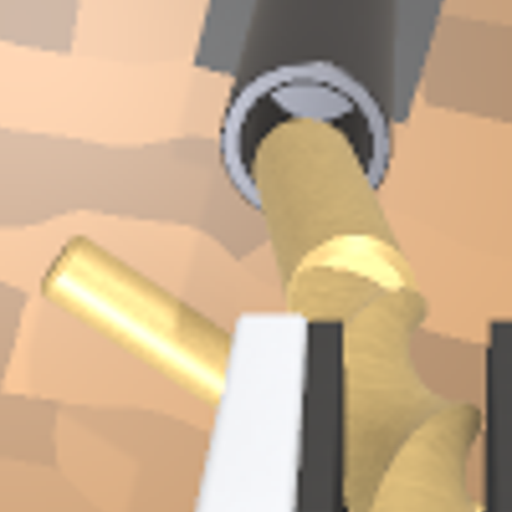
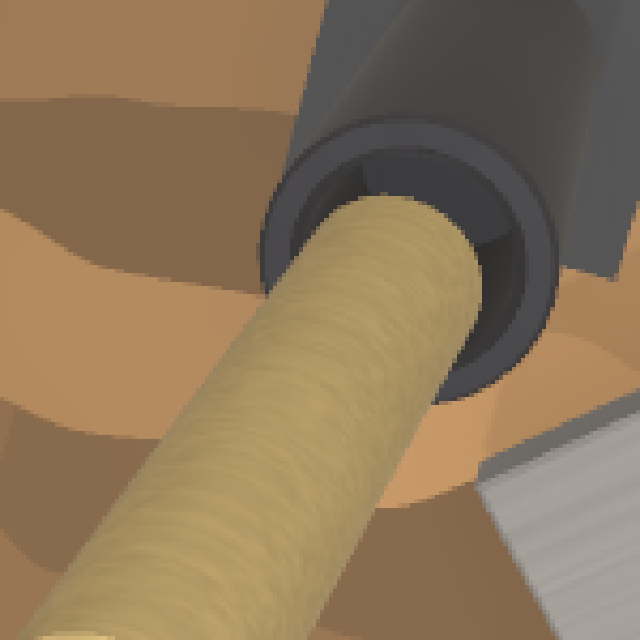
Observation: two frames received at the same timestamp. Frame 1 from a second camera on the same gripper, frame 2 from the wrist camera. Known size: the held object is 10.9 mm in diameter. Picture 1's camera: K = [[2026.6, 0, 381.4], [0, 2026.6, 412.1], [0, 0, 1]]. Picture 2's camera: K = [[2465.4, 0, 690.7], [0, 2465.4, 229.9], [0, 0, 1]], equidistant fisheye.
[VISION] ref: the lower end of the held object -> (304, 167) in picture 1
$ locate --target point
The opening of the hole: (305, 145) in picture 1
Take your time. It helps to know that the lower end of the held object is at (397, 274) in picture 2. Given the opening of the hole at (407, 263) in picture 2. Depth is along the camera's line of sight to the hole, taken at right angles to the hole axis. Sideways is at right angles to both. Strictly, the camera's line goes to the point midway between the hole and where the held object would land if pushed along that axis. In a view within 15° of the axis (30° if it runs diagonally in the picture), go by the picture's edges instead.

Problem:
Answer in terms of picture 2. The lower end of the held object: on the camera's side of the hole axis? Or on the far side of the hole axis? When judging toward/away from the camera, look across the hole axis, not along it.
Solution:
Camera's side
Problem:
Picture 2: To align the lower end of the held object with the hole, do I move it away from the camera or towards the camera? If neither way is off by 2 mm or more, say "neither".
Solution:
neither
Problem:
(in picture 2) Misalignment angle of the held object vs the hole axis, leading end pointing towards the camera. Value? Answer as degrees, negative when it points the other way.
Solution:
9
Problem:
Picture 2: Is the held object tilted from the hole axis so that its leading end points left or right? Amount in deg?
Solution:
Right, 4°
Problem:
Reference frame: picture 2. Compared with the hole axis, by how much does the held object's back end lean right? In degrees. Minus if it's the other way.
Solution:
-4
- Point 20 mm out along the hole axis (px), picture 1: (296, 210)
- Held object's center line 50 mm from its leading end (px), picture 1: (351, 293)
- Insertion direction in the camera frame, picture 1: [0.02, -0.44, 0.90]
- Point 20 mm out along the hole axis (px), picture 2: (366, 360)
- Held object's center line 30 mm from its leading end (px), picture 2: (251, 505)
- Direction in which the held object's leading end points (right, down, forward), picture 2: [0.13, -0.36, 0.92]
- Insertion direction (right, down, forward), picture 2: [0.00, -0.25, 0.97]
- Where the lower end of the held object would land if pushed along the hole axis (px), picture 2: (406, 252)
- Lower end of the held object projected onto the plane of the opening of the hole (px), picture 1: (306, 151)
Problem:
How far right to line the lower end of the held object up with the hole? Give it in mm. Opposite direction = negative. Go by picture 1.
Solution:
-0.2
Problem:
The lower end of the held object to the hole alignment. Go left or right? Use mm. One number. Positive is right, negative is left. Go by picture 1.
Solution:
-0.2
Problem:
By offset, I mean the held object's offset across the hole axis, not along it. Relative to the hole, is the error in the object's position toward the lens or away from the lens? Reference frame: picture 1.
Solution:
Away from the lens
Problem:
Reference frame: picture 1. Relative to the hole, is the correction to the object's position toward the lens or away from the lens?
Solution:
Toward the lens
